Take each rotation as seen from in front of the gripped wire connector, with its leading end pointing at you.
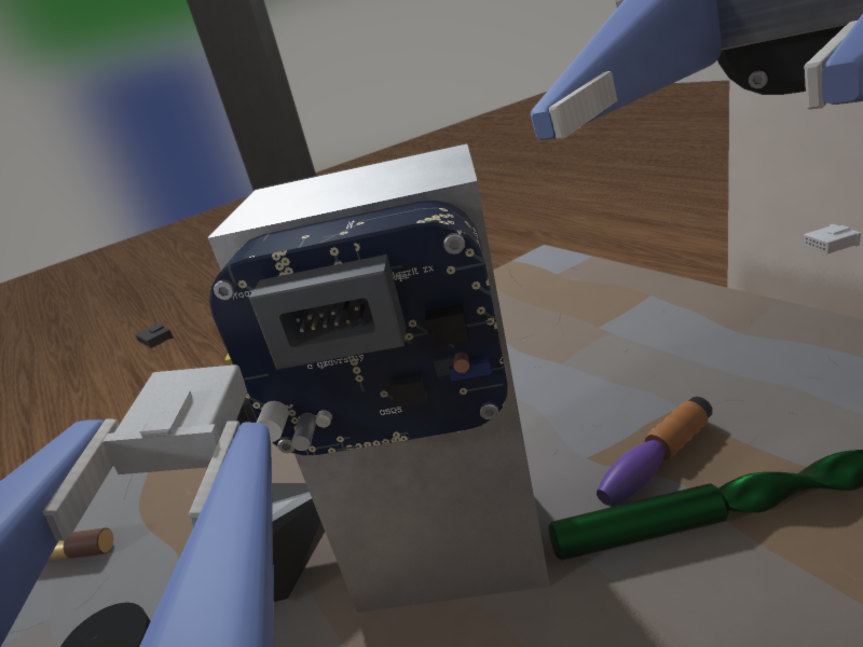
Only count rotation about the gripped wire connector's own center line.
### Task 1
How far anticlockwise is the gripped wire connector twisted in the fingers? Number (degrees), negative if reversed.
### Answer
-7

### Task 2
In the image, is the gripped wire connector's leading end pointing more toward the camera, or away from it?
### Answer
away

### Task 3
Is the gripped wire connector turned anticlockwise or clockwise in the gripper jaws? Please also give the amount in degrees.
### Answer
clockwise, 7°
